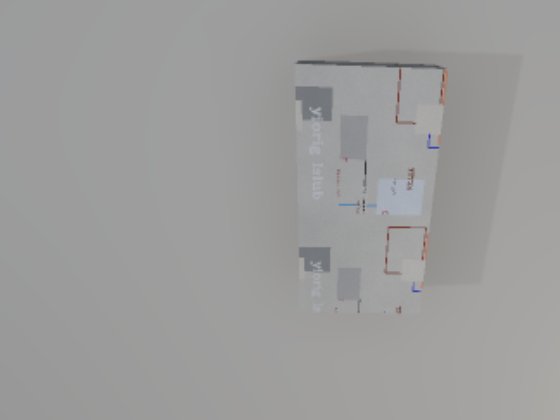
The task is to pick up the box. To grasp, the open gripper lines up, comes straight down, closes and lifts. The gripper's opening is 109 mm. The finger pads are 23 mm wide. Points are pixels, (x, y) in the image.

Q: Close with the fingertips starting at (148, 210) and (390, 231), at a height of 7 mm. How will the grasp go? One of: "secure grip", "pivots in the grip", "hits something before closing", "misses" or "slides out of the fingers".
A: hits something before closing
